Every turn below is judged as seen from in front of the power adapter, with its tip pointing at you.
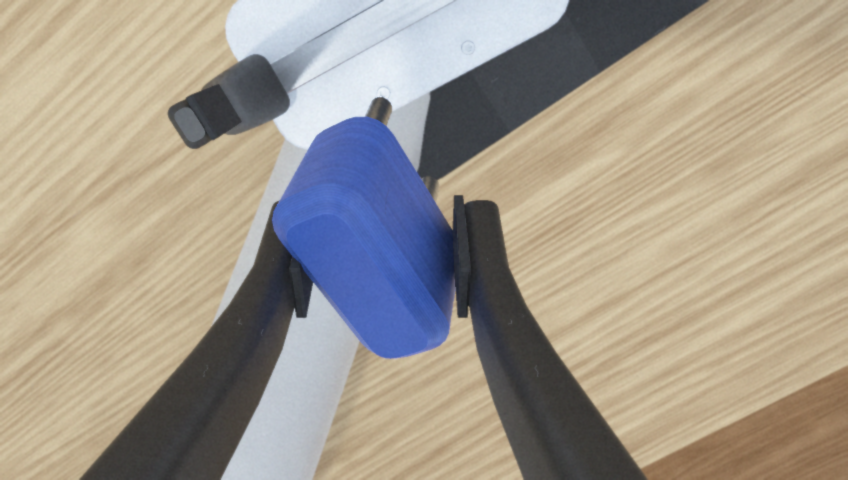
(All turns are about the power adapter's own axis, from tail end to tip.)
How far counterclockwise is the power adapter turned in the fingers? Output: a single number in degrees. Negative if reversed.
-29
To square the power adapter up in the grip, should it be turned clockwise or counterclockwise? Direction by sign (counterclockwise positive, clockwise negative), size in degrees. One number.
29
